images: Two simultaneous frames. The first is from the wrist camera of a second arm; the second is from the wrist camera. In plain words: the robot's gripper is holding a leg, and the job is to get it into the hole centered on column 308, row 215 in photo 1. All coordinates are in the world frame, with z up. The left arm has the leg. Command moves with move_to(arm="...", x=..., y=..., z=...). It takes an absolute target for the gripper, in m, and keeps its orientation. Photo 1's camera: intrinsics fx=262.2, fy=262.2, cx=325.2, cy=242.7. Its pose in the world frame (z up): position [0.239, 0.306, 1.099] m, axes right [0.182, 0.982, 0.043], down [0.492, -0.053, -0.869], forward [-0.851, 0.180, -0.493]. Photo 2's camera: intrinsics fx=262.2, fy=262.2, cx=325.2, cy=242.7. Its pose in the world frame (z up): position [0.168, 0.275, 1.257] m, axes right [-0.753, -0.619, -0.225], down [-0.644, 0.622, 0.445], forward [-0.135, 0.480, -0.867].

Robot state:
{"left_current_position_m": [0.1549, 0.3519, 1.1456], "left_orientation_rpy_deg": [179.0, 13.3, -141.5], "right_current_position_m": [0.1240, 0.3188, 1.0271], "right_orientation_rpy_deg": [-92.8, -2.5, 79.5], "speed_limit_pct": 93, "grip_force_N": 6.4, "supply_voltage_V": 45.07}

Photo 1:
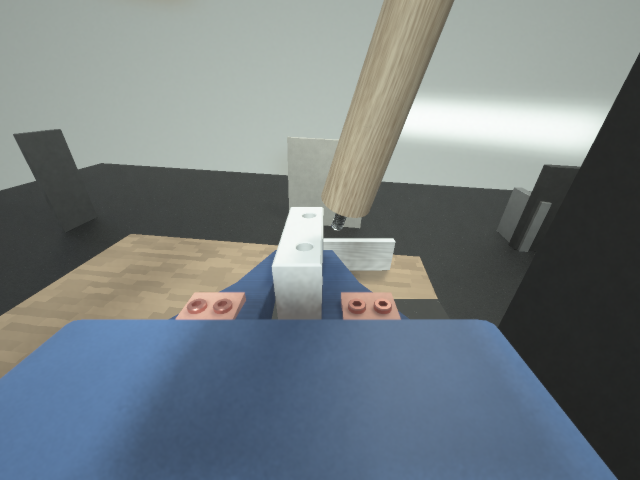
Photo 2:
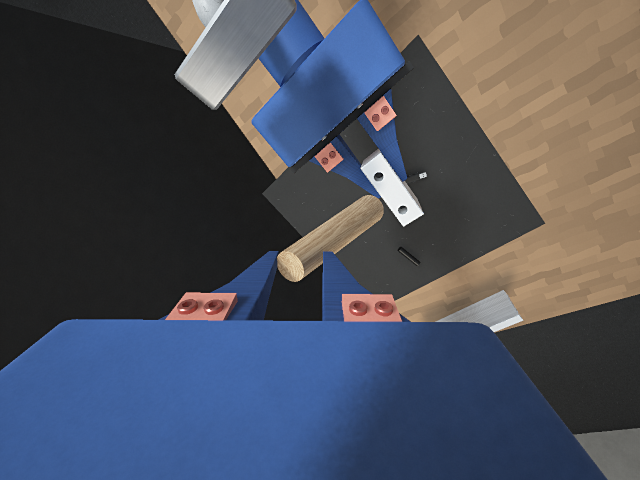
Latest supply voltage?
45.07 V
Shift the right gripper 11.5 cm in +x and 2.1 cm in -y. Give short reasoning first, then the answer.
Now at [0.1240, 0.3188, 1.0271]
Move by [0.1150, -0.0210, 0.0000]
x: 0.1240 + 0.1150 = 0.2390
y: 0.3188 - 0.0210 = 0.2978
z: 1.0271 + 0.0000 = 1.0271
So: move_to(arm="right", x=0.2390, y=0.2978, z=1.0271)
